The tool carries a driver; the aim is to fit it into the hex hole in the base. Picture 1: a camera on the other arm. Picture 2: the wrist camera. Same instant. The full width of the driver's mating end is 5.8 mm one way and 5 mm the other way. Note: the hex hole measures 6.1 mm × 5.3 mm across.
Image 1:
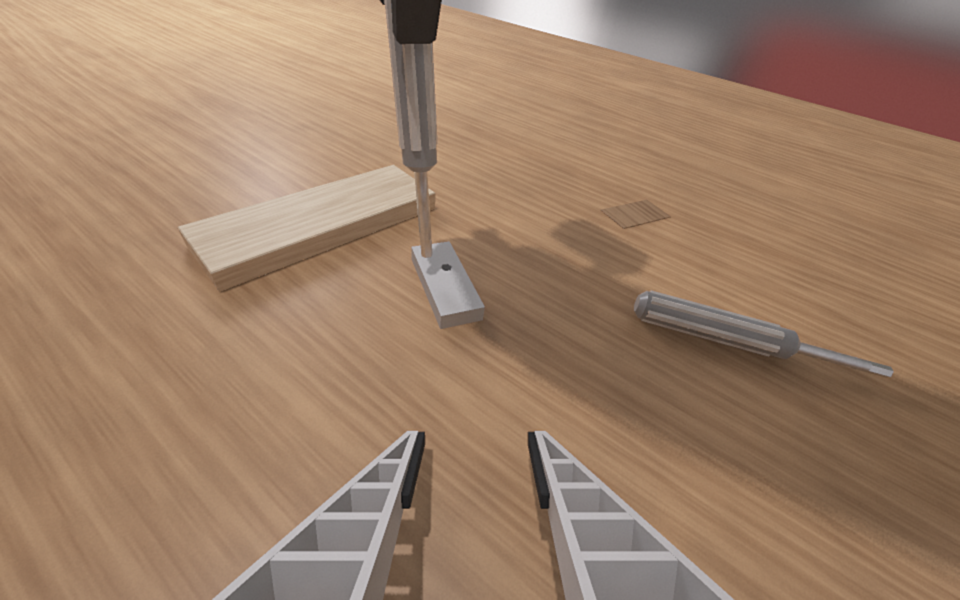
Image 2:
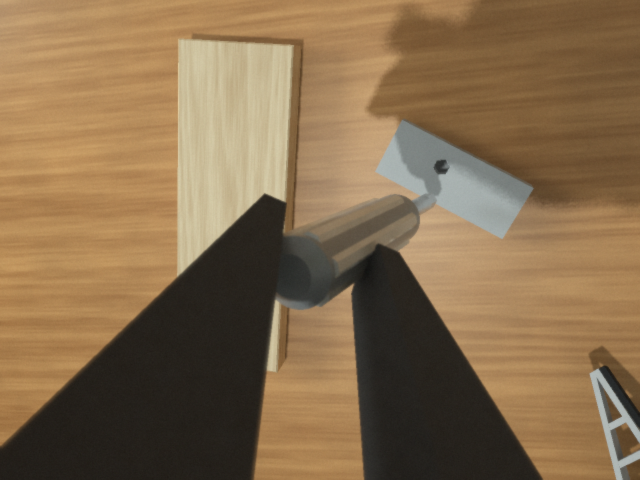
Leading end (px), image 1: [427, 255]
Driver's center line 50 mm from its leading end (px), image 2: [392, 220]
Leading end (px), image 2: [429, 200]
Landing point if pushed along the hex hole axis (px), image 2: [431, 195]

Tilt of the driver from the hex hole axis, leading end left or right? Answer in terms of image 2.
Right

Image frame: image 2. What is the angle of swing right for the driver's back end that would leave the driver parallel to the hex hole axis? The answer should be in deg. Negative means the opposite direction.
10
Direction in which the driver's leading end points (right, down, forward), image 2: [0.38, -0.18, 0.91]

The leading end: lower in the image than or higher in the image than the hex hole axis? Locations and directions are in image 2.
Lower

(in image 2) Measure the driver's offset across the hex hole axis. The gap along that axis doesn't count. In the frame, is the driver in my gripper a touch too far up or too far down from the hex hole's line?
down
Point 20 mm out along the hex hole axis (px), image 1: [448, 236]

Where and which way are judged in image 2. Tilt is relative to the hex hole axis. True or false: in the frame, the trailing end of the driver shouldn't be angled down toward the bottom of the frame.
False

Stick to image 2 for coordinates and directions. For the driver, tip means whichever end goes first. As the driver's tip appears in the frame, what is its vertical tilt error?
Tip tilted down
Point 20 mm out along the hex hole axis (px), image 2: [439, 174]
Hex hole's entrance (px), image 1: [446, 267]

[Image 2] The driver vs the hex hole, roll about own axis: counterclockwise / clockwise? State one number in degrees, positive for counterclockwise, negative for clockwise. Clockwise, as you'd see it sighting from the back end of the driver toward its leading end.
0
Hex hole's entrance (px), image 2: [441, 167]
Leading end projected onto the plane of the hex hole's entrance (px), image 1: [426, 272]
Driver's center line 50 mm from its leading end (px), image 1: [419, 153]
